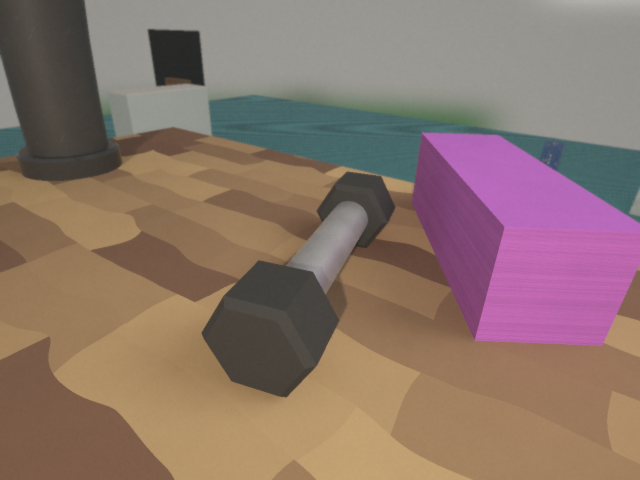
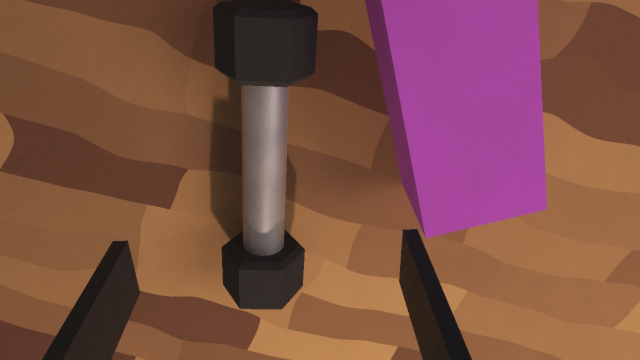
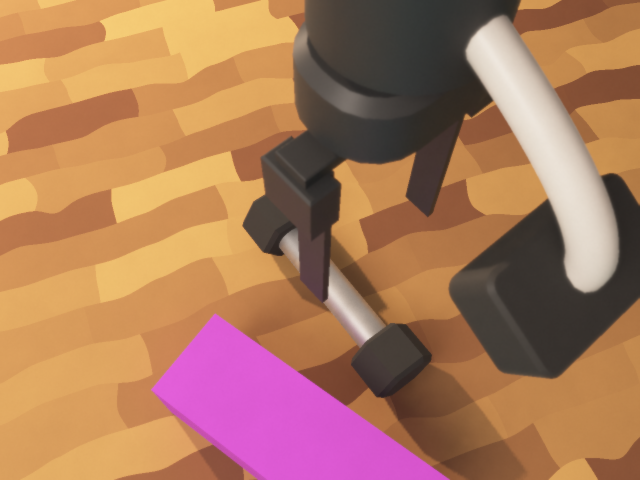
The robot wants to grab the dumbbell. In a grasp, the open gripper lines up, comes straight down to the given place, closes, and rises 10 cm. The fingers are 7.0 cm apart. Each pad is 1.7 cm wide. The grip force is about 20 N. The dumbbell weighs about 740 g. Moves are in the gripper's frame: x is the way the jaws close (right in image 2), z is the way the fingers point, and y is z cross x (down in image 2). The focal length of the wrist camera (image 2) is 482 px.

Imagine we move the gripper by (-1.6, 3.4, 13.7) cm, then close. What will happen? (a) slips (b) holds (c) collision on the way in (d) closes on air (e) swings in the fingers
b

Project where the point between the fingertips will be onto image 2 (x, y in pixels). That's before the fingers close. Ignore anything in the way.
(255, 163)
